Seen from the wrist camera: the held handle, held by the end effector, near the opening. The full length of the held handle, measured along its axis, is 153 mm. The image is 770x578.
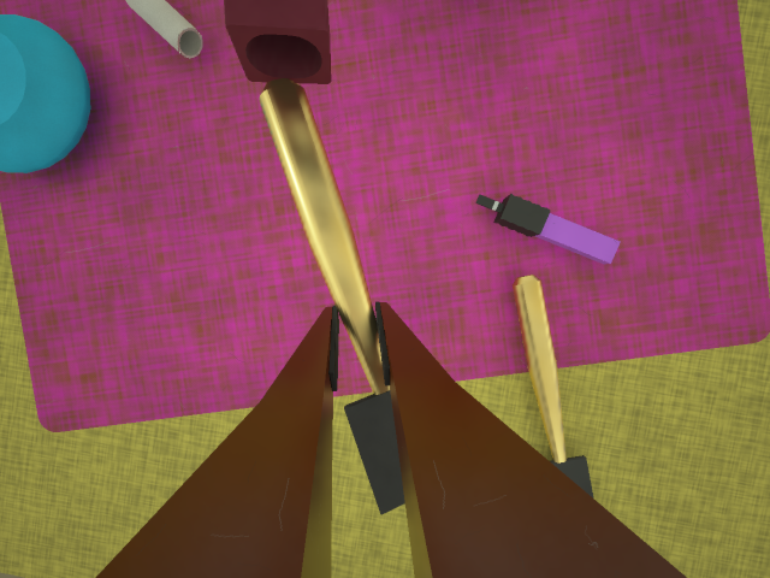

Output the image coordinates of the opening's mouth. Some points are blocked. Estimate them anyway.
(285, 58)
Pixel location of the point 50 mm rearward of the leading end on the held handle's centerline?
(325, 221)
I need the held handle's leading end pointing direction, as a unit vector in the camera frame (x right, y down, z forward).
[-0.32, -0.95, -0.02]
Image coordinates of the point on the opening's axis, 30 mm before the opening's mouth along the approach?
(291, 149)
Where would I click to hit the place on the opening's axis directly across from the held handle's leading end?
(285, 68)
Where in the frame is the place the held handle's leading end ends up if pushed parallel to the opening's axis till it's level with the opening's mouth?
(278, 76)
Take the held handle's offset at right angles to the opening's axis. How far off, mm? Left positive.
2.5 mm
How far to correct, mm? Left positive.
-2.5 mm
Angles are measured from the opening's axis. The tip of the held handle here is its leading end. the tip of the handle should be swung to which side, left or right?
right
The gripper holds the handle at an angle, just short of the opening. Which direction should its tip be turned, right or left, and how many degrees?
Right, 15 degrees
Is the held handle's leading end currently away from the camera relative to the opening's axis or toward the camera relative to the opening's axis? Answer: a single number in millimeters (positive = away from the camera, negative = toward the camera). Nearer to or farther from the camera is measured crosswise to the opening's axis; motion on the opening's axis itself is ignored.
8.7
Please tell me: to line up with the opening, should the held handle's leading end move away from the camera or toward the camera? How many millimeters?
toward, 8.7 mm
